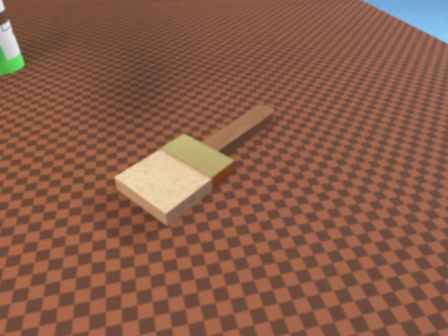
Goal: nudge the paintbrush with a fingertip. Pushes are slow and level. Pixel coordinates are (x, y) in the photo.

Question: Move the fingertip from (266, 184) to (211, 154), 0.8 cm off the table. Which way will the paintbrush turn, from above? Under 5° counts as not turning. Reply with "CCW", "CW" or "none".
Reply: CCW
